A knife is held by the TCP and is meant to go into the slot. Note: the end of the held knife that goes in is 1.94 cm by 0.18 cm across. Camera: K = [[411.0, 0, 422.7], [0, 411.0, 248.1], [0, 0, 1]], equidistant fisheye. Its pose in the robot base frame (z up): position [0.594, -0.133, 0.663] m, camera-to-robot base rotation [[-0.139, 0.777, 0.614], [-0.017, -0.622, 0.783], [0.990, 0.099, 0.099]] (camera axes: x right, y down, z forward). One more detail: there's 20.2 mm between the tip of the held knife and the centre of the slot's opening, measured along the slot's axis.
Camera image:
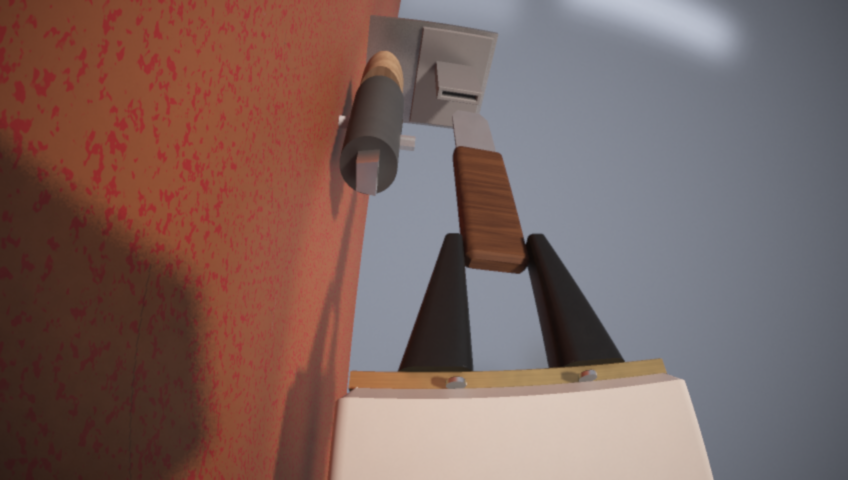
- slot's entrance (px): [459, 96]
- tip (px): [468, 112]
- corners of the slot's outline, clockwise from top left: [442, 91], [477, 96], [476, 101], [441, 95]
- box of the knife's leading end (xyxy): [457, 109, 479, 115]
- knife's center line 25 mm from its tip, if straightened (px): [472, 134]
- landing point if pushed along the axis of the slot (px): [465, 97]
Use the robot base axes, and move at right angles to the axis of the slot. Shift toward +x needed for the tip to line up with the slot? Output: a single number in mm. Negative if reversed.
-1
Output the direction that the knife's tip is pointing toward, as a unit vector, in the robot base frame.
[-0.12, 0.99, 0.00]
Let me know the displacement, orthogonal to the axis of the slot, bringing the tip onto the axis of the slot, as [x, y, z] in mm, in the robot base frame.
[-0.5, -0.1, -3.6]
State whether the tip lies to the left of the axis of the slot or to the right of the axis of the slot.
right
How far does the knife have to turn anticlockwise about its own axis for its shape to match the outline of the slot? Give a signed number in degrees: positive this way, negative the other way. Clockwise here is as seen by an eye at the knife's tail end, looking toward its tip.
1.9
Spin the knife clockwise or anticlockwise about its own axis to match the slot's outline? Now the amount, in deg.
1.9° anticlockwise
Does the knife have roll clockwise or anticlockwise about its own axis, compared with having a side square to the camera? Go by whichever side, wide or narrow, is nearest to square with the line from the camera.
clockwise
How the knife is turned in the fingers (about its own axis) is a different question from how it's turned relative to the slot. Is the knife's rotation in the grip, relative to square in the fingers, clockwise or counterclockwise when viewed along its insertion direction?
Clockwise
